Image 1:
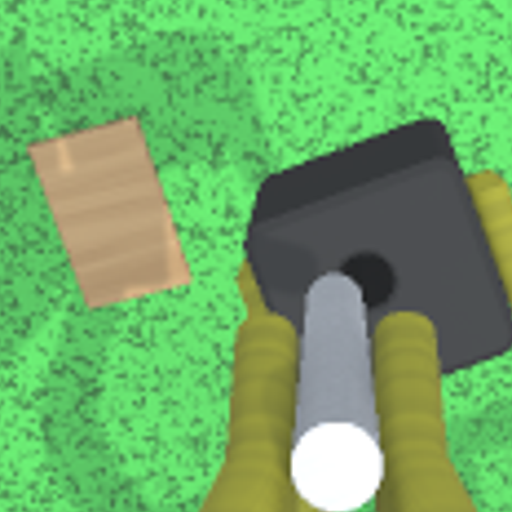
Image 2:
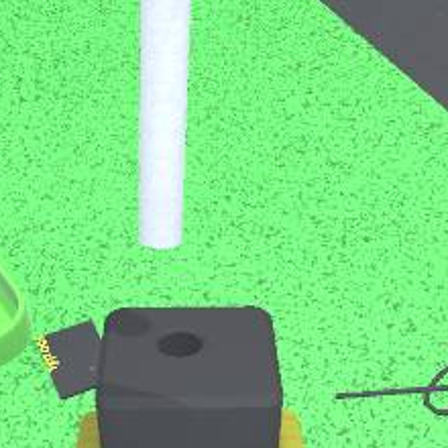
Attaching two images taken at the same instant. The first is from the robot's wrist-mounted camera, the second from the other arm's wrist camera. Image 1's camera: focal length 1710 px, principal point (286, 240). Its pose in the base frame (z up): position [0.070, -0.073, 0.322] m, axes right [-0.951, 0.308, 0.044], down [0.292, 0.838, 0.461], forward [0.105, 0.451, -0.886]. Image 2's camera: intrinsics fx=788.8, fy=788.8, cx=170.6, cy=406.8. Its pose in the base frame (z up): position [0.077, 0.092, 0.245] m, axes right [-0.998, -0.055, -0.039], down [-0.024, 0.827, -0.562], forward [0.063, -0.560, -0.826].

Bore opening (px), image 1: (365, 282)
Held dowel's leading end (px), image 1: (334, 301)
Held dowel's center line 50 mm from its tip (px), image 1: (336, 405)
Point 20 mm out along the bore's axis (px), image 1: (367, 332)
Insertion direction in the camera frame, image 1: [0.04, -0.23, 0.97]
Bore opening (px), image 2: (179, 341)
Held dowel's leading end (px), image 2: (160, 240)
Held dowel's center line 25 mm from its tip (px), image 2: (164, 41)
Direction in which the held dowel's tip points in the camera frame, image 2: [-0.03, 0.82, 0.57]
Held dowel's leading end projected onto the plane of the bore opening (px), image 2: (163, 330)
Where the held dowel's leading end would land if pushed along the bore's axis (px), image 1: (336, 266)

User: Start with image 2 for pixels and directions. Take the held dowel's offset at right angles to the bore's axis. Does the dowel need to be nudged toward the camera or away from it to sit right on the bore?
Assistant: Toward it

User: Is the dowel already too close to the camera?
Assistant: No

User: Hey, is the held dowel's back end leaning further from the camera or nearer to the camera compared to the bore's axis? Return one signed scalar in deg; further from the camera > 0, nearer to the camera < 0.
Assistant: 6

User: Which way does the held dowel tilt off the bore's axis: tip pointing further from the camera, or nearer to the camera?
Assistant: Nearer

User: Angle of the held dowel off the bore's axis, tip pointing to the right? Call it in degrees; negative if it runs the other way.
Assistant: -3

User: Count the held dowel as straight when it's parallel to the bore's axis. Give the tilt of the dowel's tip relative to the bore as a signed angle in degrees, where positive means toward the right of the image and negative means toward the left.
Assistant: -3°

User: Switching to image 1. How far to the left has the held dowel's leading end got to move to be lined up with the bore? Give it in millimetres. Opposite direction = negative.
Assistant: -3.3
